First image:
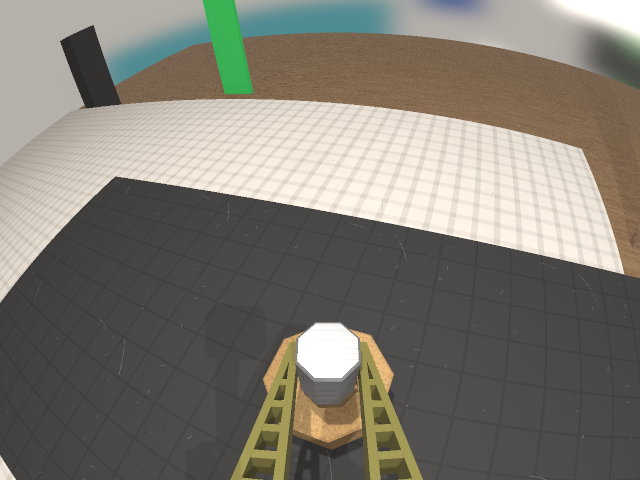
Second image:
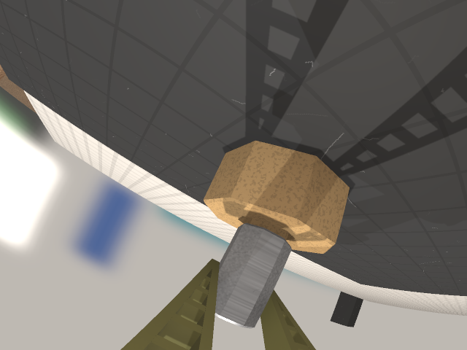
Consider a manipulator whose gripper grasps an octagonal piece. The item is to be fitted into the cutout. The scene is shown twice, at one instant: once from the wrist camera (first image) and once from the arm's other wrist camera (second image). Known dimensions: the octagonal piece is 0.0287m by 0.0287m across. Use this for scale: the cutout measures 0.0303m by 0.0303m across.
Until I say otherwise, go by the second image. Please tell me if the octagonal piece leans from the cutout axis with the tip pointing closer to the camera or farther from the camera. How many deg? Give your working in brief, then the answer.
If it were straight, the octagonal piece would be seen about 80° from end-on
It's seen about 76° from end-on
Its tail end leans 80 - 76 = 4° closer to the camera, so its tip points farther from the camera
Answer: 4° farther
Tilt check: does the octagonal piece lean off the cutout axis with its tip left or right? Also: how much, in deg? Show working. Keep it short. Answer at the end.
Tip at x=265, y=236
30 mm back along its center line: x=240, y=287
If it were straight, that would be at x=243, y=288
The difference has a component of 3.9 px left
At about 1.97 px/mm, that's 3.9 / 1.97 = 2.0 mm
Its tail end leans asin(2.0 / 30) = 4° that way, so its tip points right
Answer: 4° right
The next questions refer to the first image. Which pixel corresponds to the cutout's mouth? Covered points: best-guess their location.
x=330, y=382
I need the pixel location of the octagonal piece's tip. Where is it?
x=327, y=380
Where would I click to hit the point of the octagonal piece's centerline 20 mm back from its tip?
x=327, y=369
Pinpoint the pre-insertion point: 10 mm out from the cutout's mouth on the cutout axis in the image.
x=329, y=376
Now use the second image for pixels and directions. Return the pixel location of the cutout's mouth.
x=265, y=229
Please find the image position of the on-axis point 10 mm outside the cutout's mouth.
x=259, y=246
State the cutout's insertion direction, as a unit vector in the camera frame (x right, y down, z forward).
[0.39, -0.85, 0.36]
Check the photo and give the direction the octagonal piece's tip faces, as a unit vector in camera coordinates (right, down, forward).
[0.45, -0.80, 0.40]
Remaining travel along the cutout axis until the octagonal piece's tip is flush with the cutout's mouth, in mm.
3.5 mm
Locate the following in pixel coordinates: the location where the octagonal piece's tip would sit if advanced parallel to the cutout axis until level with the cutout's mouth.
x=267, y=229
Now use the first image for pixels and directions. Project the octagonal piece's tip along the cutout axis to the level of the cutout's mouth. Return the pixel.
x=328, y=382
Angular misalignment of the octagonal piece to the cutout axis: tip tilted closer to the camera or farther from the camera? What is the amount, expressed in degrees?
3° farther
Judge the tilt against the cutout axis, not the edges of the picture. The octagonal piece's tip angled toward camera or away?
away
